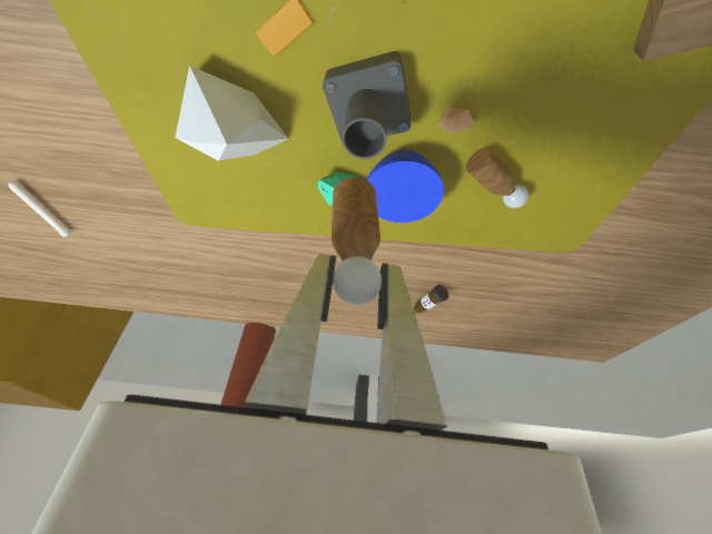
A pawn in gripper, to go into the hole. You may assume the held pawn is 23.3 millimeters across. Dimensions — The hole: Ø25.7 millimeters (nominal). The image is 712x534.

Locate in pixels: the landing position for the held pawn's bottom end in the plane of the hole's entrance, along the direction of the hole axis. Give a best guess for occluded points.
(361, 133)
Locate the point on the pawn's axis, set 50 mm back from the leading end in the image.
(356, 269)
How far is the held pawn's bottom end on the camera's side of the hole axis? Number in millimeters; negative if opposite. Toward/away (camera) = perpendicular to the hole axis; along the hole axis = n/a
4.1
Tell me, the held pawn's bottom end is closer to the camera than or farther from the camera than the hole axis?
closer
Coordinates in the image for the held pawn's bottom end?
(354, 194)
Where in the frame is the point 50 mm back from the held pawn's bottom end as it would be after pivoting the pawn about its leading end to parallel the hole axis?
(345, 270)
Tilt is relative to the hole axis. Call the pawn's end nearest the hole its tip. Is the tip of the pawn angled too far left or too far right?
Too far left
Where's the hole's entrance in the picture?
(364, 139)
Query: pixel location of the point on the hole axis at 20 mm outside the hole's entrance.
(361, 158)
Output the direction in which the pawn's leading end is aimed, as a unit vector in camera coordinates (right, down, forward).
[-0.02, -0.79, 0.61]
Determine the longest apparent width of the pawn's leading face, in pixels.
42 px
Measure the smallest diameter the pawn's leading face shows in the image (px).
33 px
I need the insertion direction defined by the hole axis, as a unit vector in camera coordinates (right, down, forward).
[0.08, -0.80, 0.60]
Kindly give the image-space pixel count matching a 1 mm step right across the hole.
1.5
